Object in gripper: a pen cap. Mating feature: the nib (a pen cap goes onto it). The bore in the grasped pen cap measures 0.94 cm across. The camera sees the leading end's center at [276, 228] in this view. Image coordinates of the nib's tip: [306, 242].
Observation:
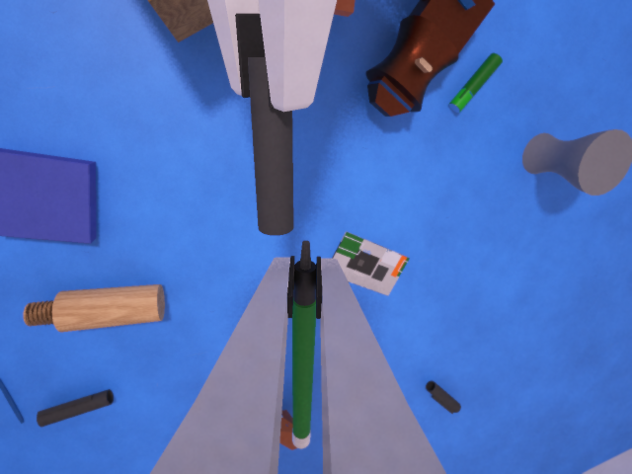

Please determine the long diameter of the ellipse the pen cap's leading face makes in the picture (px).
35 px
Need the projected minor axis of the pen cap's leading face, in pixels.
15 px
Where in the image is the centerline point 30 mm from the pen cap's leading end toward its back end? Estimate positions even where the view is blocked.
[272, 135]
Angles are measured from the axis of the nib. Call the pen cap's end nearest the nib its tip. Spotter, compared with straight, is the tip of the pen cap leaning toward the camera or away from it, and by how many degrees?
Toward the camera, 8°
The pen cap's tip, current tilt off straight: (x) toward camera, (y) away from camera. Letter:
x
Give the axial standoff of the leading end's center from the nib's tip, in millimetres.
1.0 mm
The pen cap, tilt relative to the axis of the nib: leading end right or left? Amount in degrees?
0 degrees
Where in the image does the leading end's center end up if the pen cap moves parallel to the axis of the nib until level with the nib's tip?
[276, 230]
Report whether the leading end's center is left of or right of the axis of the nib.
Left
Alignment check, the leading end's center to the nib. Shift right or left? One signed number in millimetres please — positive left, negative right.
-9.7
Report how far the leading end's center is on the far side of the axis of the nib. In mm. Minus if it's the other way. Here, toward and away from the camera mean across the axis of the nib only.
6.9
